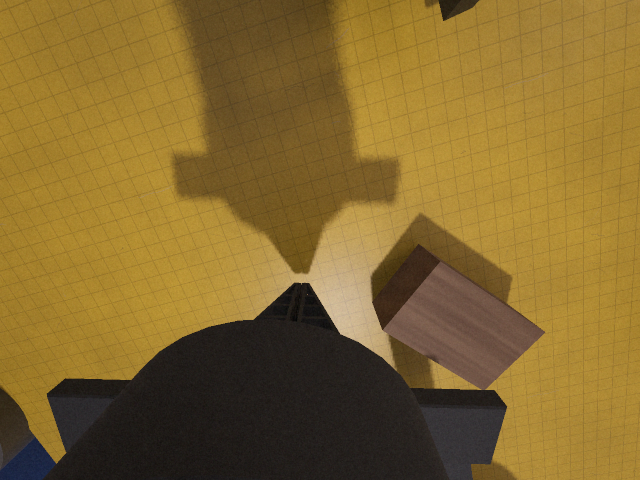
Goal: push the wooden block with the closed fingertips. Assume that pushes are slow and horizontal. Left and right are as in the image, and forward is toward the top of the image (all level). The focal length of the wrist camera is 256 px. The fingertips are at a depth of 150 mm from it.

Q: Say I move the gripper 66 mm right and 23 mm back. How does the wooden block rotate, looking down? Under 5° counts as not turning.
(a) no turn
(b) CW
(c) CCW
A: c

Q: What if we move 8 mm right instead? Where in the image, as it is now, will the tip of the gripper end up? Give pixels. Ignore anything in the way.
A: (314, 287)

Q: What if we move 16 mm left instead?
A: (273, 287)

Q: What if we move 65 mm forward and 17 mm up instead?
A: (296, 173)
